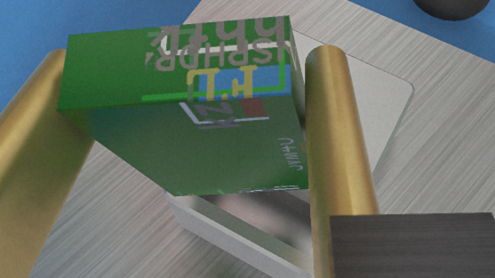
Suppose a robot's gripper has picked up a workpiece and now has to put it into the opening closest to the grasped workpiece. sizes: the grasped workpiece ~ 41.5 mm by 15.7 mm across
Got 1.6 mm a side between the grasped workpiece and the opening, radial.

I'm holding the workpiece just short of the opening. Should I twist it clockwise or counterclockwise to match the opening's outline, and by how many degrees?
Clockwise, 29.2 degrees.
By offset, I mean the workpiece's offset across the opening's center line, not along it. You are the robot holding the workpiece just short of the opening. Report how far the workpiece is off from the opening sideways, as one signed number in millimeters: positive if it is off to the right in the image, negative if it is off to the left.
-3.4 mm
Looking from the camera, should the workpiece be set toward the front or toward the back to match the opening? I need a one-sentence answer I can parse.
It should be set toward the front.
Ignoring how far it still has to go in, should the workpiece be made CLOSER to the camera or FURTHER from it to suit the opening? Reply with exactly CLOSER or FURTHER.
CLOSER
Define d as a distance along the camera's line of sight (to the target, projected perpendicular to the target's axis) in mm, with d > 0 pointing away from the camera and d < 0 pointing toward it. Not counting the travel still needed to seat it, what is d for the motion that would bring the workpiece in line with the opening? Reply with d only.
-2.4
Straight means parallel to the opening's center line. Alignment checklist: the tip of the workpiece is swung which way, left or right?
right
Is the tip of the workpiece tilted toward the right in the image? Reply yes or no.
yes
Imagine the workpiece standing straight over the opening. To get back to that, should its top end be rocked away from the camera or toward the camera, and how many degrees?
Away from the camera, 4.3 degrees.
